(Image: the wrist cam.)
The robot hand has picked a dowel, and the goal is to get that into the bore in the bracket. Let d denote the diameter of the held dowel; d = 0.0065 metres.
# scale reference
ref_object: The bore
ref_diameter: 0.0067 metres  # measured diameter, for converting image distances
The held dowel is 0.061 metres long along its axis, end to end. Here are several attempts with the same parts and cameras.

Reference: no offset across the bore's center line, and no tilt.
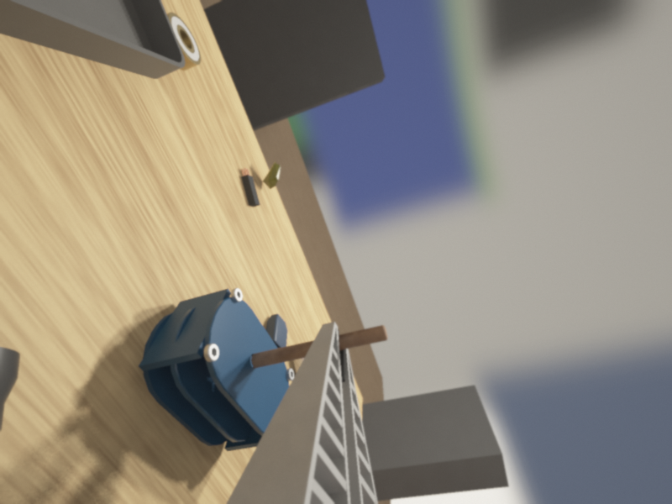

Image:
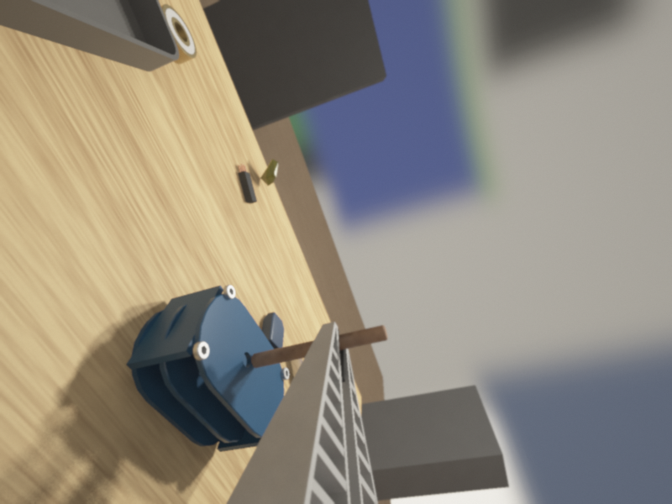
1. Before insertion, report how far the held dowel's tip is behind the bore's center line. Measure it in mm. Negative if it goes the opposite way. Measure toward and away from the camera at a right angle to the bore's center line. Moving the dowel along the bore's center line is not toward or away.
+4

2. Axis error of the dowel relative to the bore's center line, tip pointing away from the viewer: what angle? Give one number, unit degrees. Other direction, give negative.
0
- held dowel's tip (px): [254, 360]
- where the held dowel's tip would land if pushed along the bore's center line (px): [252, 361]

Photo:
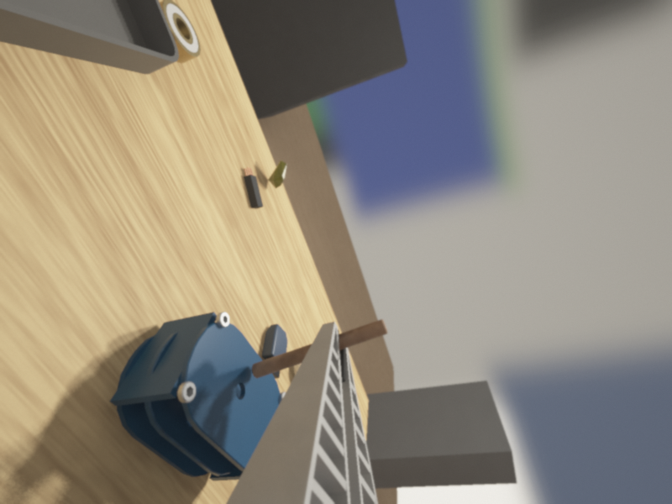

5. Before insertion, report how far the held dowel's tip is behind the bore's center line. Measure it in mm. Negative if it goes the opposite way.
+7

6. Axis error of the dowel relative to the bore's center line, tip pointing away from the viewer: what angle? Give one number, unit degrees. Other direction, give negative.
-5
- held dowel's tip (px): [254, 371]
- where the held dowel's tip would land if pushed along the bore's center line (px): [249, 371]

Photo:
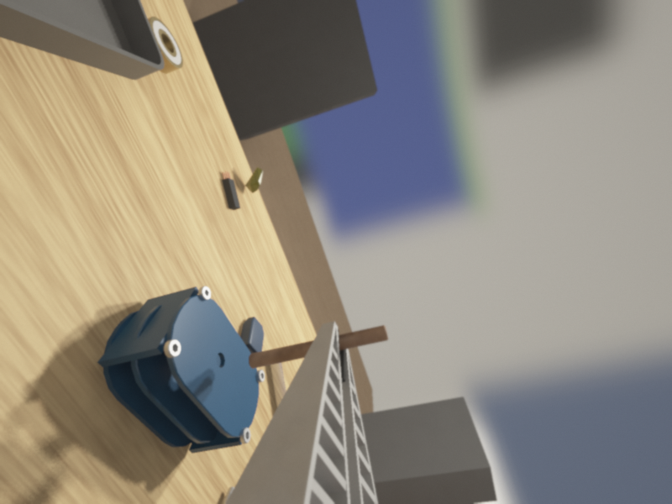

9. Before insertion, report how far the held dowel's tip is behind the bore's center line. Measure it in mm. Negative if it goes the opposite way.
+1

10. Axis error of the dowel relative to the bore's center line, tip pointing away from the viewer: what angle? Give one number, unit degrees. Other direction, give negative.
-3
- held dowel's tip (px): [251, 361]
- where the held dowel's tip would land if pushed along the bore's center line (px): [222, 367]

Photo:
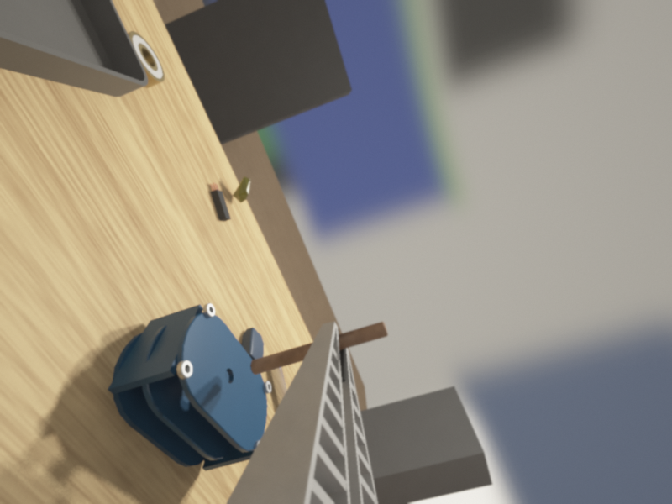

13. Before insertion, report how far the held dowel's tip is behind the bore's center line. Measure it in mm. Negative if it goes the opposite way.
-1

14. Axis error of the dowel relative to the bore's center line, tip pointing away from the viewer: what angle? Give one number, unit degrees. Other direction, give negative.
0
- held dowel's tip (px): [253, 367]
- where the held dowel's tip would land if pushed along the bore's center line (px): [227, 375]

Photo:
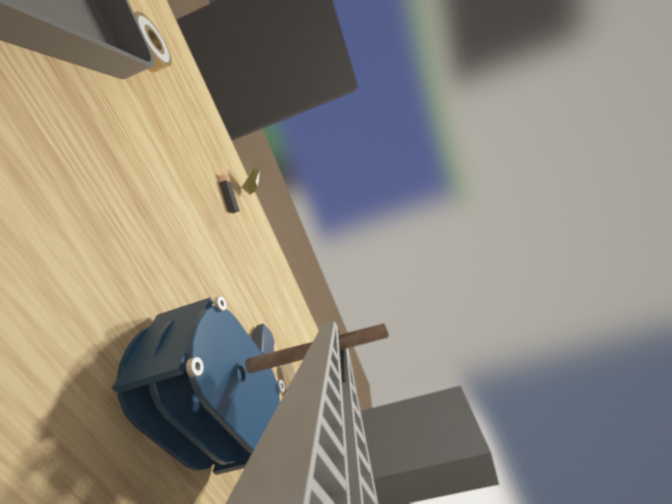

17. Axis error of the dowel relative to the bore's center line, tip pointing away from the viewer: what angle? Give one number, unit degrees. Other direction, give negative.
-12
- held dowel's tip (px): [247, 366]
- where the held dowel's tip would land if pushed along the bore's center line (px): [240, 368]

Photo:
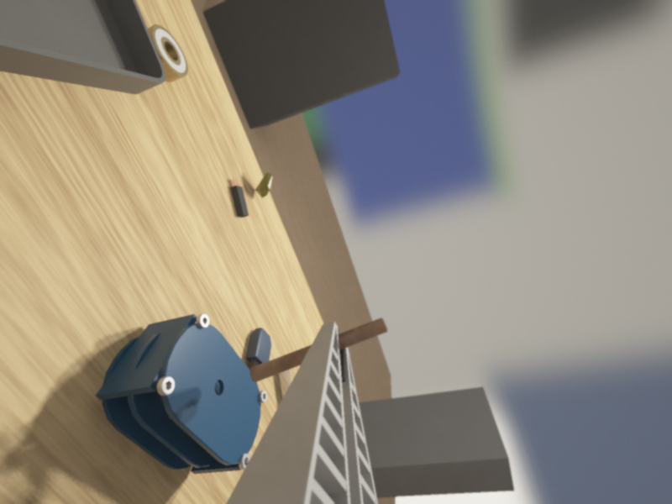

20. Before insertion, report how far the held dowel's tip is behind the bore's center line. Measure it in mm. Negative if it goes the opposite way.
-3

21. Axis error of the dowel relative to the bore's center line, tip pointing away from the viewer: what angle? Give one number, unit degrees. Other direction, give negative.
-10
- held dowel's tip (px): [252, 375]
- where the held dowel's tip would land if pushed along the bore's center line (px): [215, 381]

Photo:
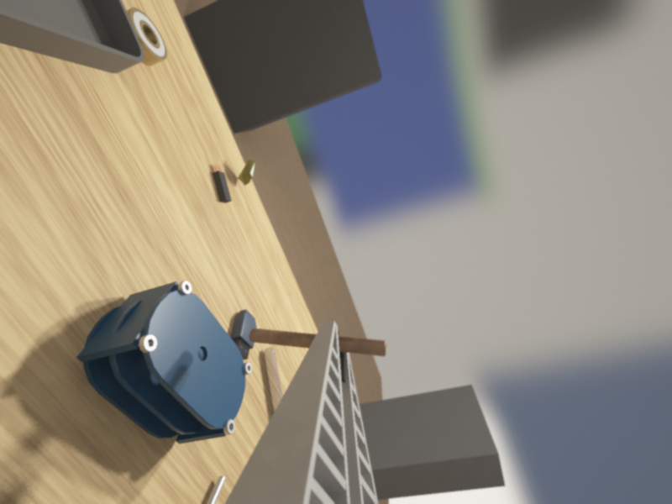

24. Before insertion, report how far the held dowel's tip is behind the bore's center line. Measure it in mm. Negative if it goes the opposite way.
+6
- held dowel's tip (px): [252, 335]
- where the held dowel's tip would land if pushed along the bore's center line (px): [209, 344]
